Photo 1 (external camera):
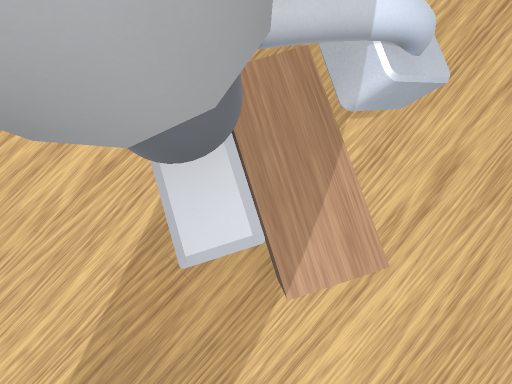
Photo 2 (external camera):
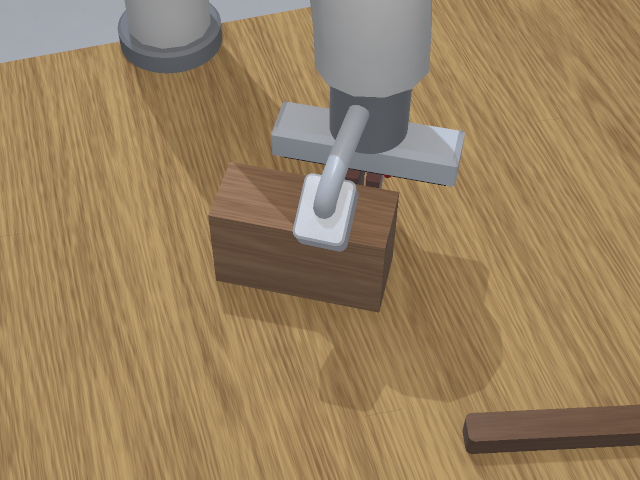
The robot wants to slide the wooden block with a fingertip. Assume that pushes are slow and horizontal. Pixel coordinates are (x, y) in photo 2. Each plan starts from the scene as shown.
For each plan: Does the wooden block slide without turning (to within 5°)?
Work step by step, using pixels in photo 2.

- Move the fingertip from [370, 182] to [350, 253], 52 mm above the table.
Center of mass: [305, 237]
Looking along the push, its line passes 36 mm left of the center of mass.
Pushing on the left turns it clockwise.
Answer: No

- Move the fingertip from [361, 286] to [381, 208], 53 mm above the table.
Center of mass: [305, 237]
Looking along the push, its line passes 49 mm right of the center of mass.
Pushing on the right turns it counterclockwise.
Answer: No

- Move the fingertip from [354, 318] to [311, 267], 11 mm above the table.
Center of mass: [305, 237]
The line of the push goes through the center of mass.
The fingertip meets that side 47° from head-on, so it slides along it, and the force ends up right of the center of mass.
That turns it counterclockwise.
Answer: No
